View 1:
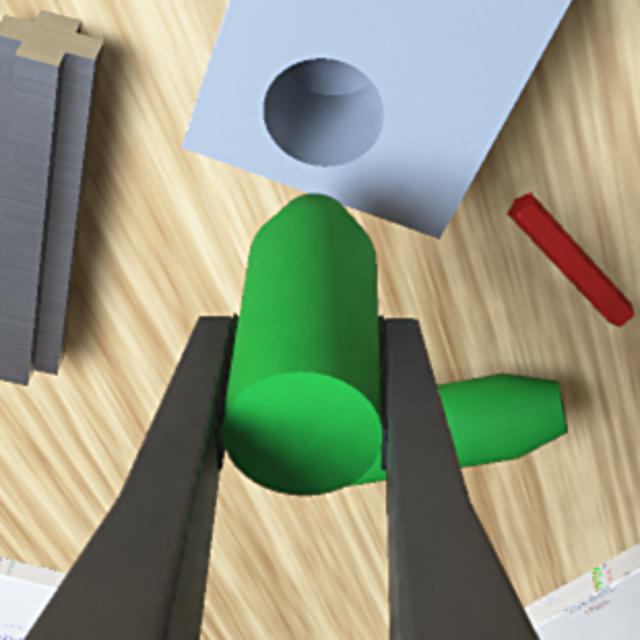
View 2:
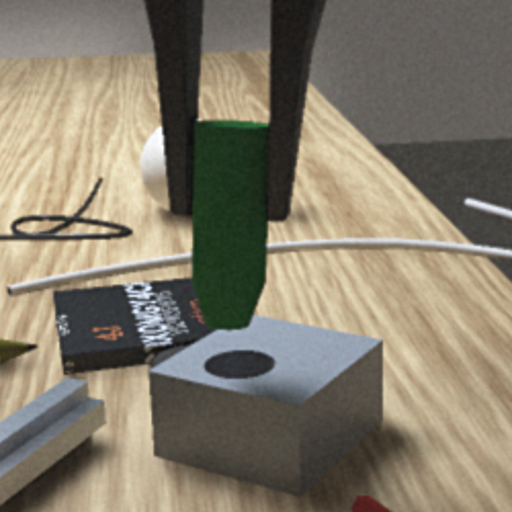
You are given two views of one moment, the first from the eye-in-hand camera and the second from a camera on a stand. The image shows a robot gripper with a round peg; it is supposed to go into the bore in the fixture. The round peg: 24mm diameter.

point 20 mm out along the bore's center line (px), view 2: (237, 309)
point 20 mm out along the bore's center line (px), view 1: (316, 168)
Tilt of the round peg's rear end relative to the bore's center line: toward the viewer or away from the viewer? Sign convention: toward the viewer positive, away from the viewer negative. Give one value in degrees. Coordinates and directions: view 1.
+6
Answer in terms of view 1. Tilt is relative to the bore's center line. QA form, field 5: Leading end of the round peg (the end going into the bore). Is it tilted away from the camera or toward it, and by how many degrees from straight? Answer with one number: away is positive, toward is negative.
6°
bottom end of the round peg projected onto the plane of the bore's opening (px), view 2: (229, 380)
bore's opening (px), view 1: (323, 114)
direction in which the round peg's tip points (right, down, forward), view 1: [0.00, -0.59, 0.81]
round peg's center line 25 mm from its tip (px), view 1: (310, 294)
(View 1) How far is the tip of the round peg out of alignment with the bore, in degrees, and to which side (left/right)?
2 degrees, left
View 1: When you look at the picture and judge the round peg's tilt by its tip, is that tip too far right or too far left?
The tip is too far left.
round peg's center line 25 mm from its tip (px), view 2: (229, 248)
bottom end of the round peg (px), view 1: (314, 225)
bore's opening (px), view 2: (239, 364)
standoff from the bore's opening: 19.9 mm
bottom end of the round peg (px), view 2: (227, 324)
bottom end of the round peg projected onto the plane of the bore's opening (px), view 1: (321, 170)
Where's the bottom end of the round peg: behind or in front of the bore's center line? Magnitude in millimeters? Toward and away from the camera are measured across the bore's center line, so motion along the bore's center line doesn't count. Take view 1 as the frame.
13.2 mm behind
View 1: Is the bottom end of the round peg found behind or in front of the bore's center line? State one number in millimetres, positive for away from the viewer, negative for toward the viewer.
+13.2
